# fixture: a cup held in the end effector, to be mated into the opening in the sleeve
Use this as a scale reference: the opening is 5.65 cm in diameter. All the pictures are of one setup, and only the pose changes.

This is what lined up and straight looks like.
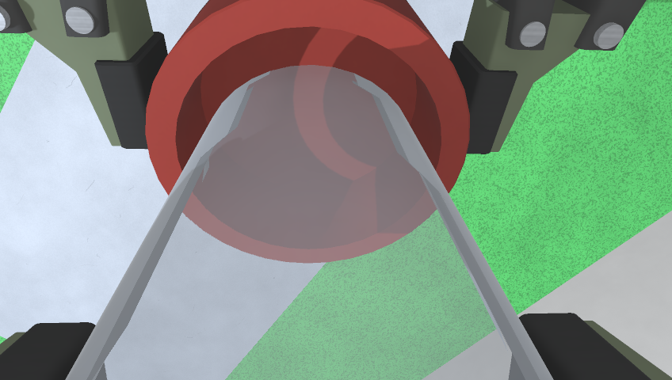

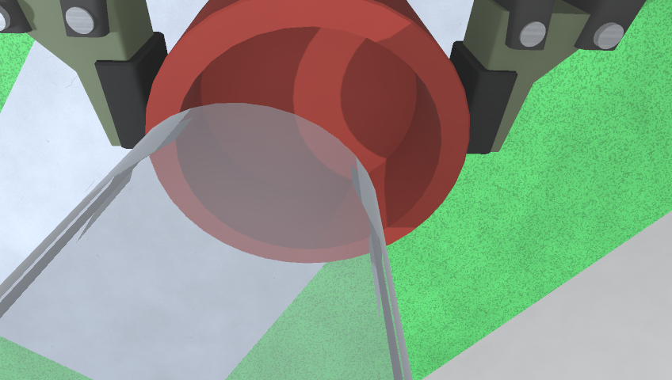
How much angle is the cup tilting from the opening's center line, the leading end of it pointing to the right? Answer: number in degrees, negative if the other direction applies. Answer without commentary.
5

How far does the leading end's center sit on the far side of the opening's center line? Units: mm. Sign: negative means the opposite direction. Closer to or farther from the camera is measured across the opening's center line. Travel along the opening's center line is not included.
-0.1

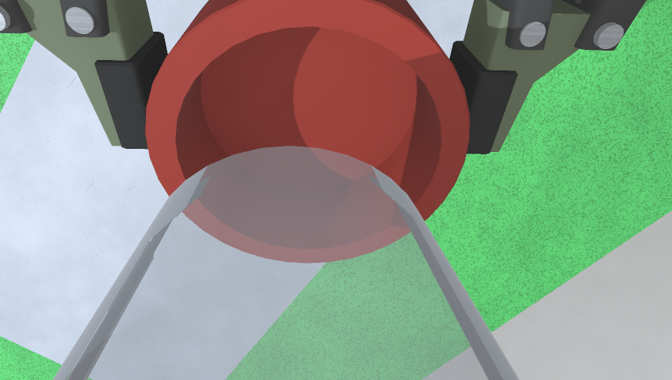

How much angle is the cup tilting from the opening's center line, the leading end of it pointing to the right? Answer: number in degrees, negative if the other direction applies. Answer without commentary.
-2

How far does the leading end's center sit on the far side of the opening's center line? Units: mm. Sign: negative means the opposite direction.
1.0

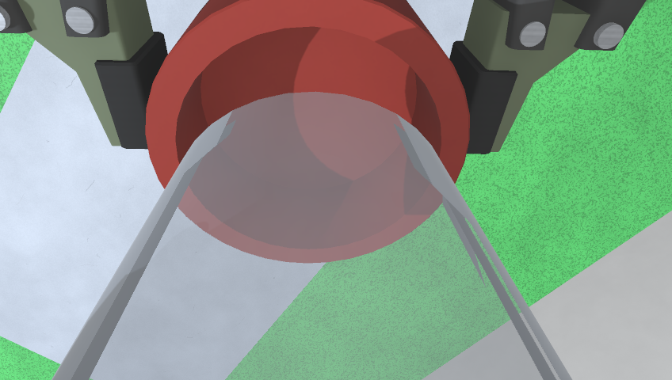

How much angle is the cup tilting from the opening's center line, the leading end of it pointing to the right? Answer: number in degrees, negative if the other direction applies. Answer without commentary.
0

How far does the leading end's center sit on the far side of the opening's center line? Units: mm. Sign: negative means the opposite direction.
-4.8

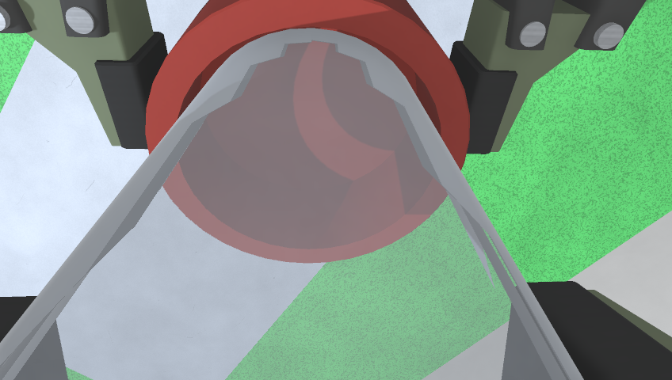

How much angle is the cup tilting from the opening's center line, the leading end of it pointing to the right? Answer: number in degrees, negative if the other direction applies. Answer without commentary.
2

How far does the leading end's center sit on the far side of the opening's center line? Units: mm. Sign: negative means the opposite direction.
-6.5

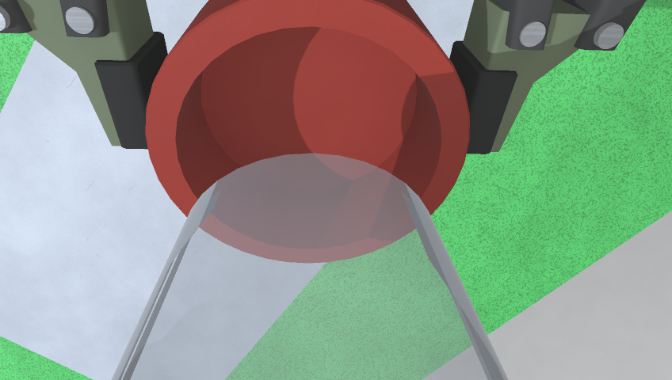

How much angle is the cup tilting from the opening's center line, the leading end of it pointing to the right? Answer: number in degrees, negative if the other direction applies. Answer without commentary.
0

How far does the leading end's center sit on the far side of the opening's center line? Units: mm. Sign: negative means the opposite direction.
4.5

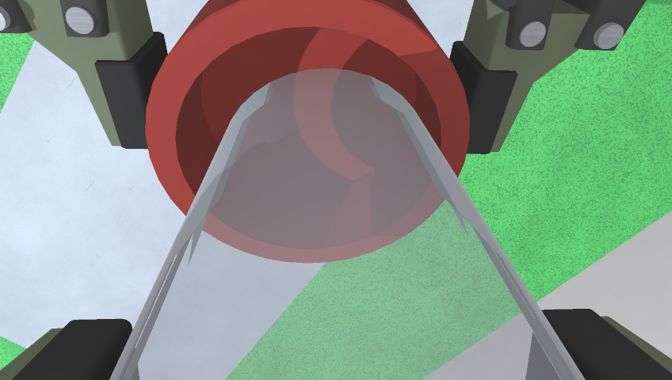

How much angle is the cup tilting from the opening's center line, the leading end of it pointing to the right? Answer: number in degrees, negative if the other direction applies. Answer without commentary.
0

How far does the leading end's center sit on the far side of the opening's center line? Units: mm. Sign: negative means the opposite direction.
1.2

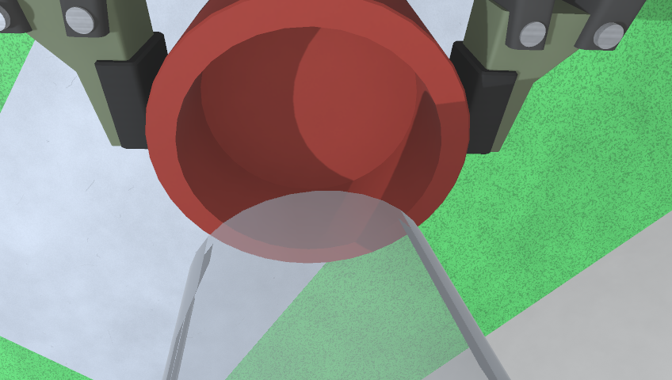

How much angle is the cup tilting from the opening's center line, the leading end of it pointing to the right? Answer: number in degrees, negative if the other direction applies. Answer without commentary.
-7

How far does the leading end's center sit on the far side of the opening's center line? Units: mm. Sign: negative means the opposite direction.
10.5
